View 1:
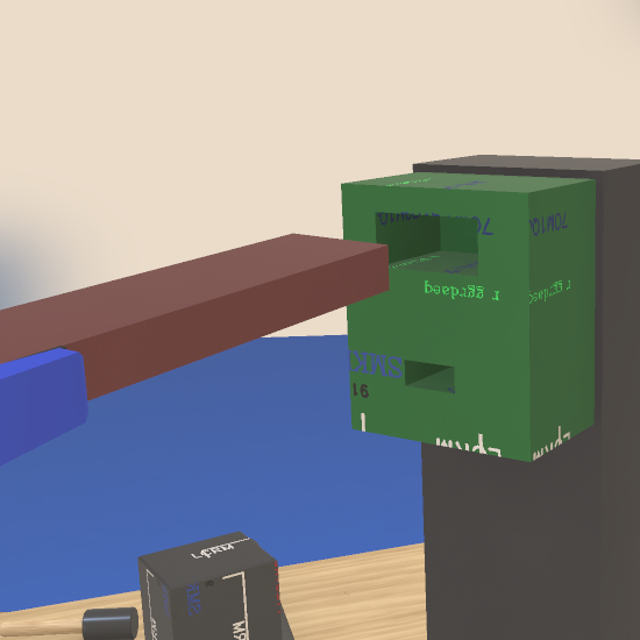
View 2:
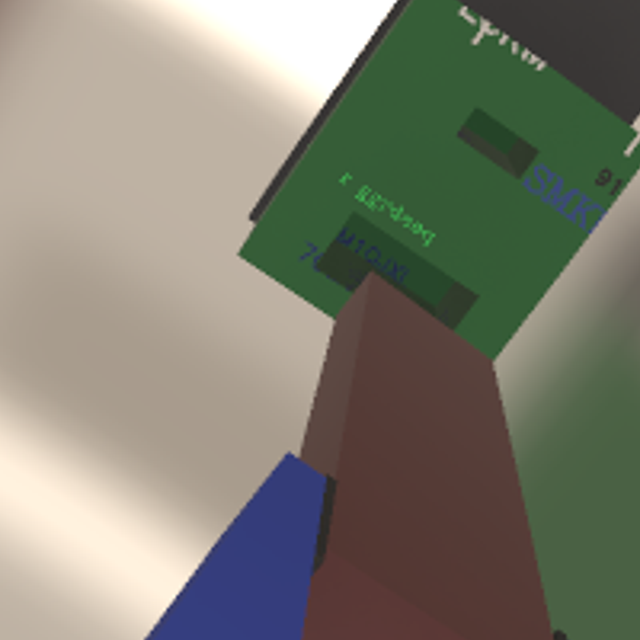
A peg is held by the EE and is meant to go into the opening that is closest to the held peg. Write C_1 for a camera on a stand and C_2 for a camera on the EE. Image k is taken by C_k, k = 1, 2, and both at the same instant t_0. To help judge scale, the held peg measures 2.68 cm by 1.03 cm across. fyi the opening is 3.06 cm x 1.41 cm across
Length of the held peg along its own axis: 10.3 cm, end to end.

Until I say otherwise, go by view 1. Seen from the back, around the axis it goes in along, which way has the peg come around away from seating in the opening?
Clockwise
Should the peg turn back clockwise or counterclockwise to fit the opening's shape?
counterclockwise
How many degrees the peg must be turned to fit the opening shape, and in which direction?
2° counterclockwise
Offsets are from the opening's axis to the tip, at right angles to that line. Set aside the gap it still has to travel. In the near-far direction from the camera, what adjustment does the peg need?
Move it nearer the camera.
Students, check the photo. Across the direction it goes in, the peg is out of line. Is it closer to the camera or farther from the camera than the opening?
Farther
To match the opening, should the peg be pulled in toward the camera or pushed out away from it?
Pulled in
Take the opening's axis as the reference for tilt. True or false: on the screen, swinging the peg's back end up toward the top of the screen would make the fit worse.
False
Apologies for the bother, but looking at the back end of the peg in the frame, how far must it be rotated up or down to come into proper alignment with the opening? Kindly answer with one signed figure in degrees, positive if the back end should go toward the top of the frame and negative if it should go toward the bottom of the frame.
+2°
